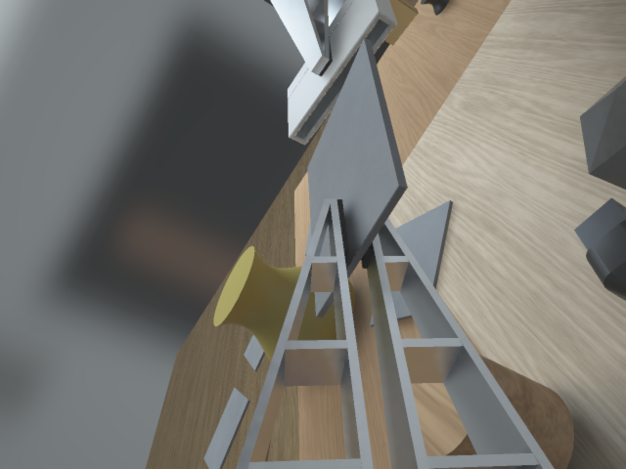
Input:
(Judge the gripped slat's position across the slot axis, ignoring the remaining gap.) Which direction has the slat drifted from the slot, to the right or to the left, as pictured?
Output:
It has drifted to the left.
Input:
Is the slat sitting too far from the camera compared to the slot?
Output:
No
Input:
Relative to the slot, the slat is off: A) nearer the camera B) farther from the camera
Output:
A
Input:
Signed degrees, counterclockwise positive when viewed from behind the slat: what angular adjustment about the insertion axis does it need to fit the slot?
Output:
-13
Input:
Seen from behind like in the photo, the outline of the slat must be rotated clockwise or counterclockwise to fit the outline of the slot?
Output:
clockwise
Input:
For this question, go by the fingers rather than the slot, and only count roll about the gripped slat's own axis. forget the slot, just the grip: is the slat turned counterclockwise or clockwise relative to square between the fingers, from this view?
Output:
clockwise
